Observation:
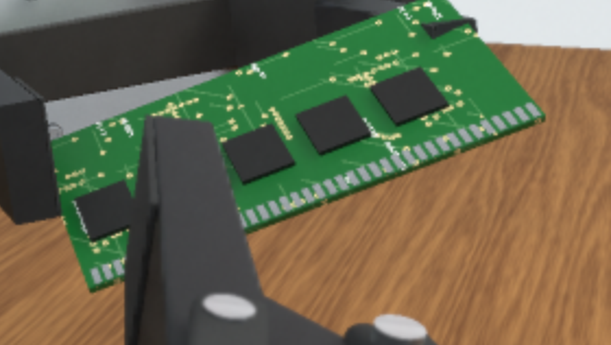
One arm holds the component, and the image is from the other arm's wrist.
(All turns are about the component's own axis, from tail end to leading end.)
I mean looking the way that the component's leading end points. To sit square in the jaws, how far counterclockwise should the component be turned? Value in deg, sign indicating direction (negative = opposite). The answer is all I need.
13
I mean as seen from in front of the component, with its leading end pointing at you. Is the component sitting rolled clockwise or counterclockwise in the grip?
Counterclockwise
